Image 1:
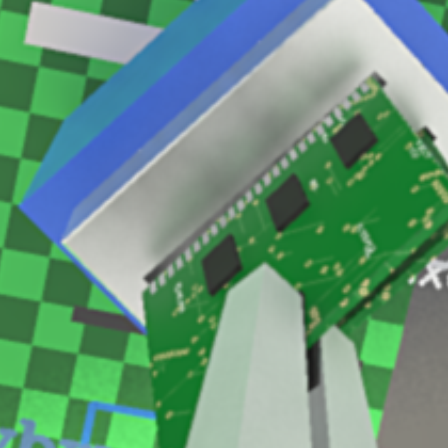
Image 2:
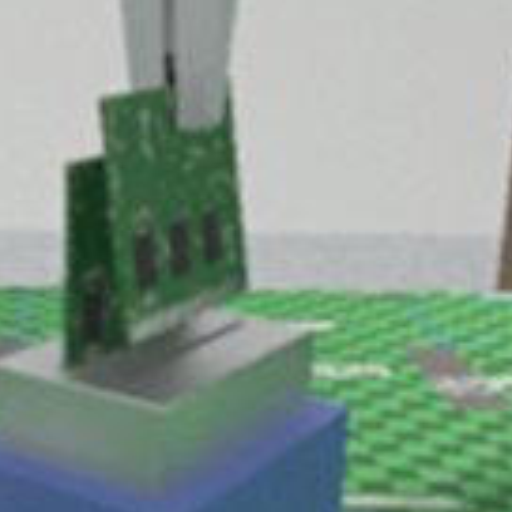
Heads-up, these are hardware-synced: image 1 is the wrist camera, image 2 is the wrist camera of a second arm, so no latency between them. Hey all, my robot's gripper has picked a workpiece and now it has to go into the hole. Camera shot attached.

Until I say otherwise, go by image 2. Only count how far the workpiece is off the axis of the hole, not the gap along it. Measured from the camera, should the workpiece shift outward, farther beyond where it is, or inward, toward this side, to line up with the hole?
Outward
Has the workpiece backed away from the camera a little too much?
No
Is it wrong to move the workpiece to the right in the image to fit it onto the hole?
Yes
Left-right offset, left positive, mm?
-2 mm
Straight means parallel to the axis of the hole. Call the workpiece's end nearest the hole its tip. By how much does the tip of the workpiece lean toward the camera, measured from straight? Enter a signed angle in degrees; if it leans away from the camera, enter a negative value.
4°
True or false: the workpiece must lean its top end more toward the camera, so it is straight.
True
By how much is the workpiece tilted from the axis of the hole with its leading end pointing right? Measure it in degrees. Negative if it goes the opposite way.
+8
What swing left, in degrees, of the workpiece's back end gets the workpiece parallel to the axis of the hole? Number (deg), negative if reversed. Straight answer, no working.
-8
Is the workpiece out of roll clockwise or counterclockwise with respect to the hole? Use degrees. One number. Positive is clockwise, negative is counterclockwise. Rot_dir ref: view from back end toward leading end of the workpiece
-2
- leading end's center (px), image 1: x=258, y=187
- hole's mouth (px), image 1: x=264, y=181
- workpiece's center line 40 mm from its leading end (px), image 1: x=299, y=301
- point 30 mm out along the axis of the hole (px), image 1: x=271, y=238
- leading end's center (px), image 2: x=191, y=315
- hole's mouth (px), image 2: x=183, y=350
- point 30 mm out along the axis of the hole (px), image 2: x=188, y=217
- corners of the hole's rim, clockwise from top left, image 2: x=107, y=380, x=236, y=321, x=248, y=323, x=120, y=383
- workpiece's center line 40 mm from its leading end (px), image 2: x=173, y=132
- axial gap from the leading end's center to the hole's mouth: 8 mm
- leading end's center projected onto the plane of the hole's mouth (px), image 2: x=190, y=351
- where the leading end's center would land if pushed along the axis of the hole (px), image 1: x=256, y=173
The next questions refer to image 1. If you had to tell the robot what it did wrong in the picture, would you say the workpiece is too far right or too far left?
I'd say it's too far left.
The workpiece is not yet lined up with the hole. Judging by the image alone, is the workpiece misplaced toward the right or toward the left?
Toward the left
